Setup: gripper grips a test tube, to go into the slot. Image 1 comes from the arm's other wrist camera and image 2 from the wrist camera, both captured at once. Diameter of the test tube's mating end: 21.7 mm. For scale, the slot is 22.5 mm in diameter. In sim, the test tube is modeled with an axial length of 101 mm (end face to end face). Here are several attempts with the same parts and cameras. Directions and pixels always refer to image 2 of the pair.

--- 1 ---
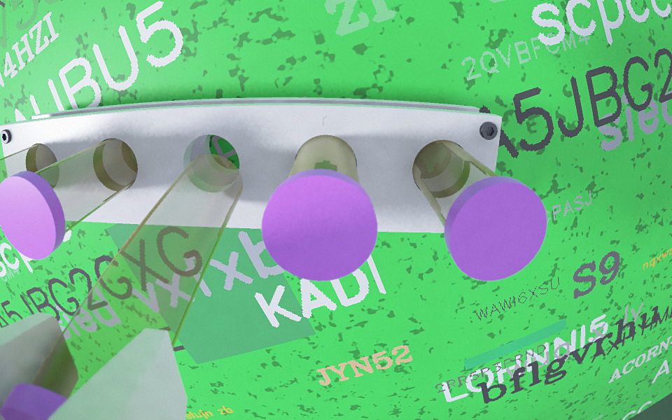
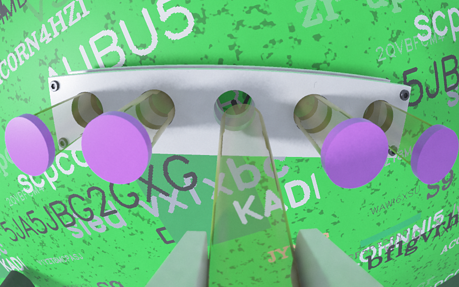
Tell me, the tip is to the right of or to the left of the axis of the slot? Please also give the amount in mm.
3 mm right
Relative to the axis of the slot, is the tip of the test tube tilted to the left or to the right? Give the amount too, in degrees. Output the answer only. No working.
2° right
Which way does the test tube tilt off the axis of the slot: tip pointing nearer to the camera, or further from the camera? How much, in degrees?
8° nearer
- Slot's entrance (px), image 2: [234, 111]

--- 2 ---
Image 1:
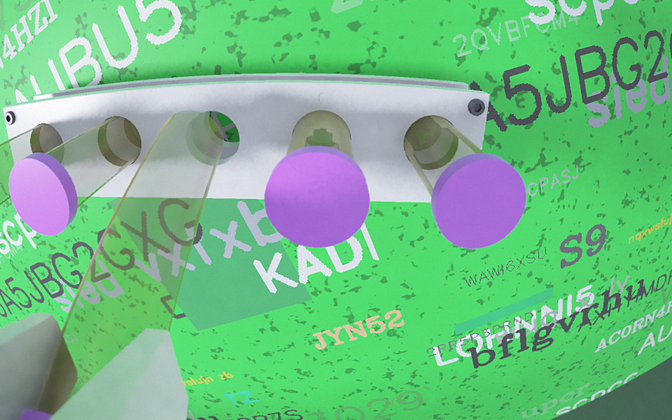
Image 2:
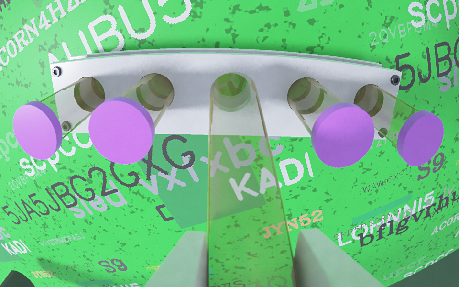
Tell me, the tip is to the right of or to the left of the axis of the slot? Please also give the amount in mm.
1 mm right
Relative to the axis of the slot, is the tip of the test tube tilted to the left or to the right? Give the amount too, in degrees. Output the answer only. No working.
2° left
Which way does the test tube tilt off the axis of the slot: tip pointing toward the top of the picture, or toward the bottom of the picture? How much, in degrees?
16° up
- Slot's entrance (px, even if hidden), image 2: [231, 93]
